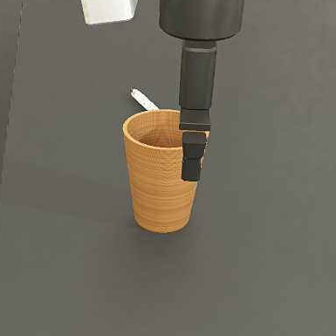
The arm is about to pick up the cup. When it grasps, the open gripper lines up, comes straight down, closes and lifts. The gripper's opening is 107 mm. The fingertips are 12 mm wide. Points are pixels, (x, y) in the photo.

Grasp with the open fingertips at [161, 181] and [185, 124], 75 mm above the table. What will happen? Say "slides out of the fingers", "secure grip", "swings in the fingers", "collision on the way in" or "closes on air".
secure grip
